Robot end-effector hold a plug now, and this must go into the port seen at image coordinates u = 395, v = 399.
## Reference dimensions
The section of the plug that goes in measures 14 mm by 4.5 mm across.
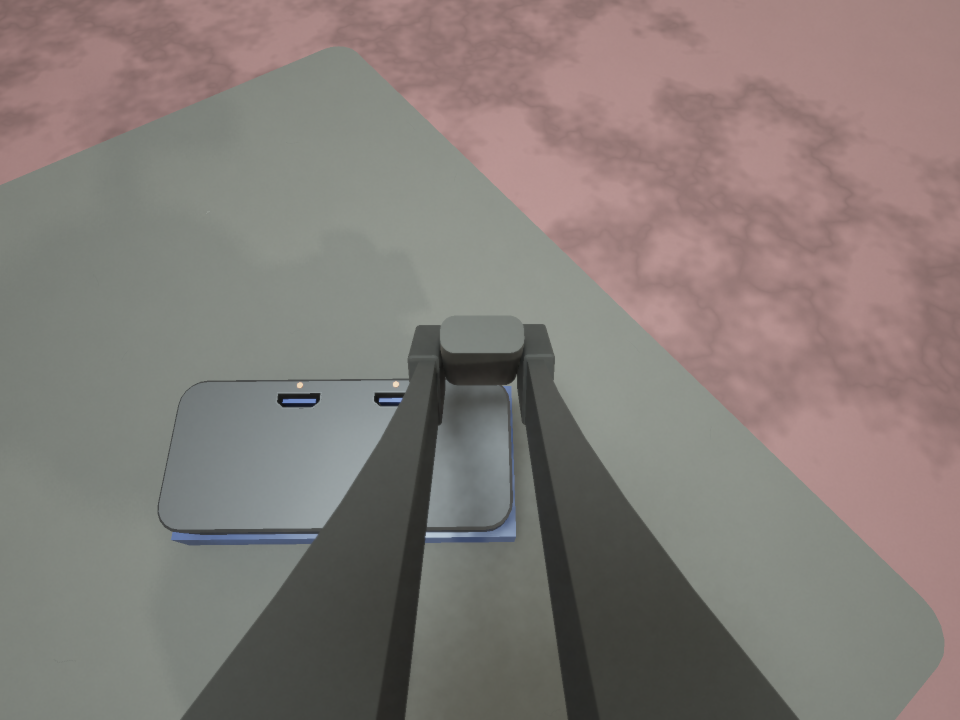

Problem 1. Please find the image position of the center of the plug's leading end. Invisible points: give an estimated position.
[480, 378]
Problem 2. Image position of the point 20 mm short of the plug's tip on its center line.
[481, 356]
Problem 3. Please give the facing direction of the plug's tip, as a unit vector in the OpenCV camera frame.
[-0.01, 0.32, 0.95]
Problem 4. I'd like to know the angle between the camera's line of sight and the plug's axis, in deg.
16.9 degrees
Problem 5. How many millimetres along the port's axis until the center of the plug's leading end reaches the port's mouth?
21.5 mm
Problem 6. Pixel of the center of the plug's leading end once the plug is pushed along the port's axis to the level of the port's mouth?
[480, 399]
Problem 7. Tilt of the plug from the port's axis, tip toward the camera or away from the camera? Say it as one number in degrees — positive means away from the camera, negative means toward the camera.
+2.2
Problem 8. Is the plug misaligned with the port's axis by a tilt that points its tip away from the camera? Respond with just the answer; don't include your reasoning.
Yes
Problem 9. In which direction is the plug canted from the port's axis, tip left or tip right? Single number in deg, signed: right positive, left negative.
-0.2
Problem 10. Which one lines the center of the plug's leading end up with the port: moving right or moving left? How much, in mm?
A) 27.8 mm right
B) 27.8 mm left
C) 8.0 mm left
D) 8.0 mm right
B
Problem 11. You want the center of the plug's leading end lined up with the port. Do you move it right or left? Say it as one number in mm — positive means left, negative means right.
+27.8
